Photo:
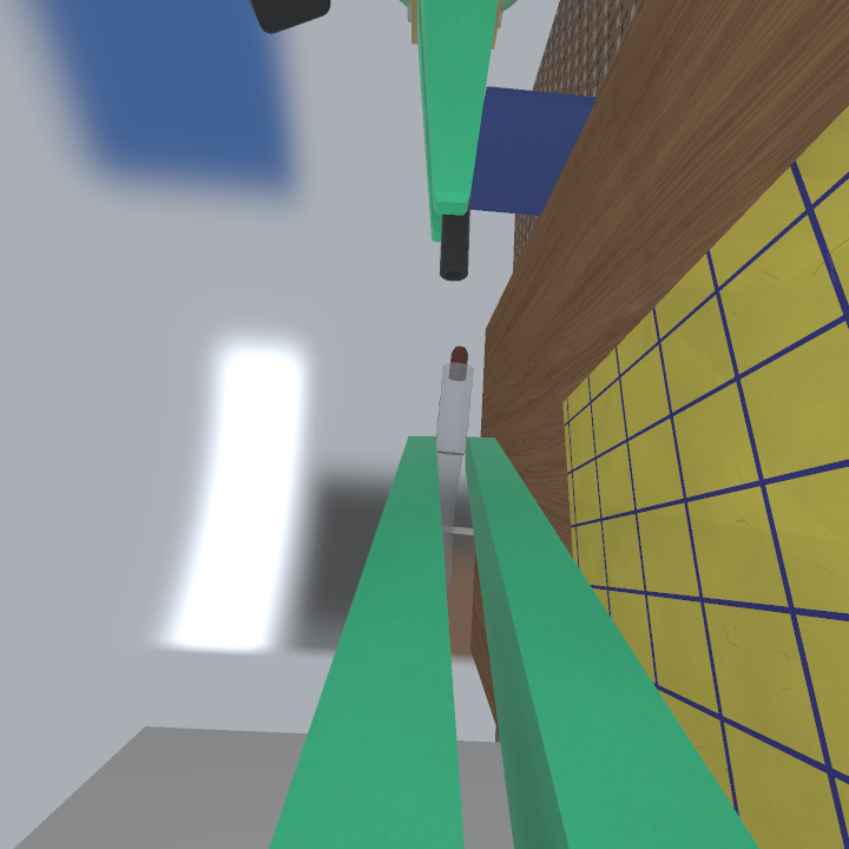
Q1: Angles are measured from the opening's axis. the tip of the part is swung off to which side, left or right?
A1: right

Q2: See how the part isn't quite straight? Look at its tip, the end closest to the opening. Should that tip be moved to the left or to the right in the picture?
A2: Left

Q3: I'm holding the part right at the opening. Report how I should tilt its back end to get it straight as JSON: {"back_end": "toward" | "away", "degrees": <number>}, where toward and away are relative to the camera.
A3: {"back_end": "away", "degrees": 4}

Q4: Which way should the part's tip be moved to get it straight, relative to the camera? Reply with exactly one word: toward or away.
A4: toward

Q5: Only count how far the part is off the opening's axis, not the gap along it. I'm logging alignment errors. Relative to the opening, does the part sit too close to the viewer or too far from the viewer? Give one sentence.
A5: It sits too close to the viewer.

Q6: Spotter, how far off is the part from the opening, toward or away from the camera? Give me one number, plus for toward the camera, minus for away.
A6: +4 mm

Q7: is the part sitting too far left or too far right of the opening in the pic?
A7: too far right

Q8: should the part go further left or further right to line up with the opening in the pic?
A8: further left

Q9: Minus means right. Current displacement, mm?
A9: -3 mm
